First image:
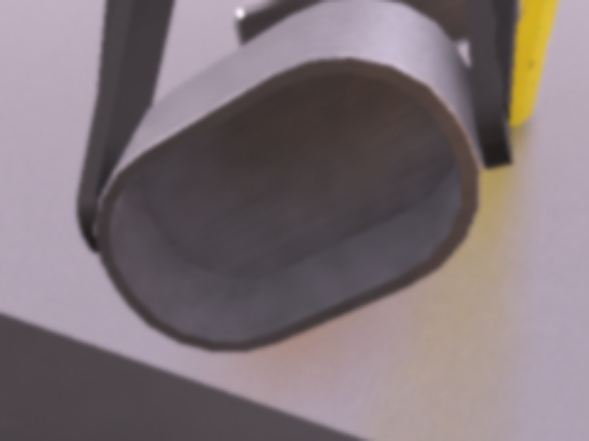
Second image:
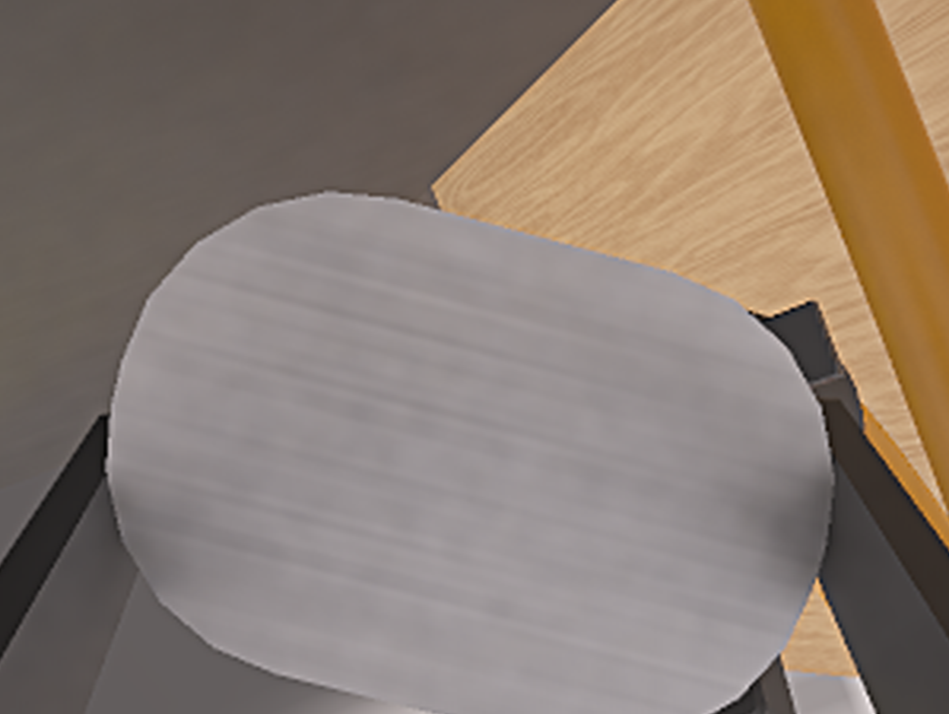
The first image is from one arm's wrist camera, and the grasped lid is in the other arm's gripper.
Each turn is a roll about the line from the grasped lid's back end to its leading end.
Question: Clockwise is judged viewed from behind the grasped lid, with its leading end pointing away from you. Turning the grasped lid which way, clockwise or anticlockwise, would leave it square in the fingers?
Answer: Anticlockwise
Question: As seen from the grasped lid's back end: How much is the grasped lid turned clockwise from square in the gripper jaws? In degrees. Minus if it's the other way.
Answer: 16
